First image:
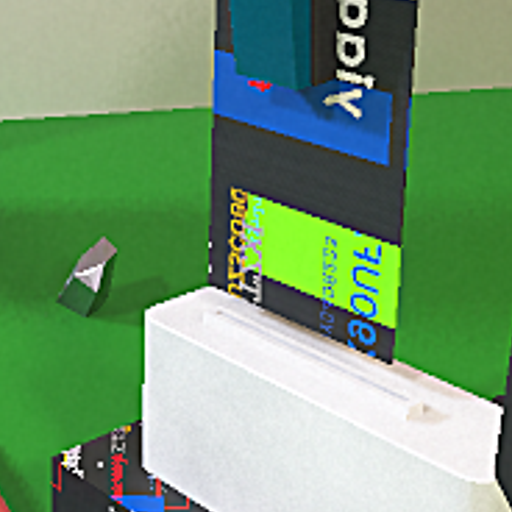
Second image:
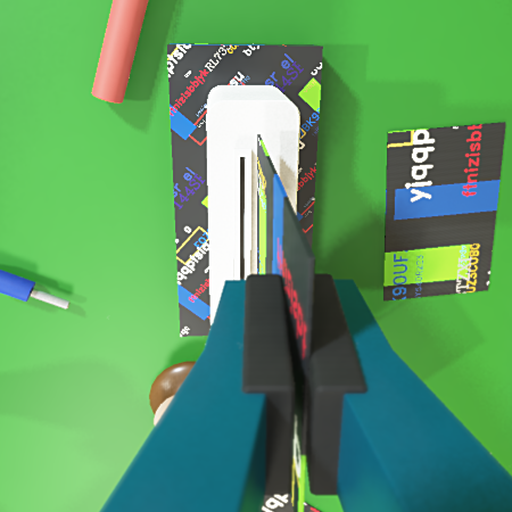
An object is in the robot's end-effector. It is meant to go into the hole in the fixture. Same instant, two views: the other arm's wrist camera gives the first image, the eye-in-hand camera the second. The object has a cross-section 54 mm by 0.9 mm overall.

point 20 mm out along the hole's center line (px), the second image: [246, 264]
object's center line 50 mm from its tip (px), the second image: [277, 297]
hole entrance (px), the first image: [305, 352]
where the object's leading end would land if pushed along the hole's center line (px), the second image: [257, 214]
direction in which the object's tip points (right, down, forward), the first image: [0.01, 0.97, 0.26]
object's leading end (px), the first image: [294, 321]
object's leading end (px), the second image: [258, 217]
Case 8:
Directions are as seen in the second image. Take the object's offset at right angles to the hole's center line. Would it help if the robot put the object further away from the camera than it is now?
Yes
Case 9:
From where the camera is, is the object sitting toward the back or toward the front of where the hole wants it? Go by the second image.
front
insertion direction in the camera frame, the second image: [-0.08, -0.34, 0.94]
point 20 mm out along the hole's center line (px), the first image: [310, 268]
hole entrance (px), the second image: [242, 237]
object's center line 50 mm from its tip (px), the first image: [304, 111]
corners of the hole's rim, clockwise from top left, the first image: [217, 313], [222, 311], [407, 397], [402, 400]
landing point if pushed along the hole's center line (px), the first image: [293, 333]
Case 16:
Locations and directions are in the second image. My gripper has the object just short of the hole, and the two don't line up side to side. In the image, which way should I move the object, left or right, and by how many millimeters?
Left, 6.2 mm
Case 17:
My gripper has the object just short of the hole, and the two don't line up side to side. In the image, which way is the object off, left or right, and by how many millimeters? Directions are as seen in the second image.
Right, 6.2 mm
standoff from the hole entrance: 3.0 mm
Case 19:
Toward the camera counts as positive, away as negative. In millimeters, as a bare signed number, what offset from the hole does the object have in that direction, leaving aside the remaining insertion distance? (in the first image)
-8.9
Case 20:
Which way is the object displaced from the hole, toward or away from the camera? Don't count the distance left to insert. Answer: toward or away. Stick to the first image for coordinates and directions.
away
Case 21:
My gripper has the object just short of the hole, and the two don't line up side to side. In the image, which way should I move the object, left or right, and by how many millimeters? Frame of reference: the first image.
Right, 2.9 mm
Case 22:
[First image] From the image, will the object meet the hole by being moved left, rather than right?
No
